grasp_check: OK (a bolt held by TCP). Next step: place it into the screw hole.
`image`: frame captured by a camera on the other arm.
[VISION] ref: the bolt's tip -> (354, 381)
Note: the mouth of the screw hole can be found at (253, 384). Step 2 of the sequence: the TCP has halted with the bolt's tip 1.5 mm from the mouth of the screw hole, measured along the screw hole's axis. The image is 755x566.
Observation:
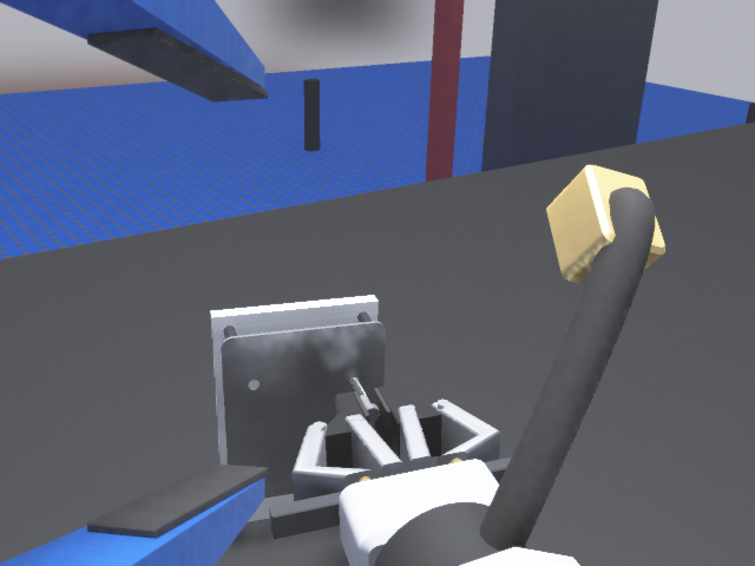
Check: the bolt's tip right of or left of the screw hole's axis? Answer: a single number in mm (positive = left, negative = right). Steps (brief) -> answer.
Tip at (354, 381), screw hole at (253, 384)
Gap along the axis ≈ 1.5 mm
Pushed straight in, it lands at (353, 379)
Its miss has a component of 93.9 px right
Scale that way ≈ 2.31 px/mm
Offset = 93.9 / 2.31 = 40.6 mm
Answer: -40.6

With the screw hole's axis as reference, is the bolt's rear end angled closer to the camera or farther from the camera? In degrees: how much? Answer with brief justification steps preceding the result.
If it were straight, the bolt would be seen about 34° from end-on
It's seen about 34° from end-on
Its rear end leans 34 - 34 = 0°
Answer: 0°

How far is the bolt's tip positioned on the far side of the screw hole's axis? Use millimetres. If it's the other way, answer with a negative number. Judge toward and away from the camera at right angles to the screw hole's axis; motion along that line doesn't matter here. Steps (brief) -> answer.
Tip at (354, 381), screw hole at (253, 384)
Gap along the axis ≈ 1.5 mm
Pushed straight in, it lands at (353, 379)
Its miss has a component of 33.3 px farther from the camera
Scale that way ≈ 1.93 px/mm
Offset = 33.3 / 1.93 = 17.3 mm
Answer: 17.3

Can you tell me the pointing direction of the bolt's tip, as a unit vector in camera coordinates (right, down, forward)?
[-0.28, -0.39, 0.87]

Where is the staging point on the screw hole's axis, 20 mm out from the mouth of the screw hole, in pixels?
(261, 409)

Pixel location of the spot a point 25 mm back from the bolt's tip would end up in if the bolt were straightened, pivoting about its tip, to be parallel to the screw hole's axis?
(369, 411)
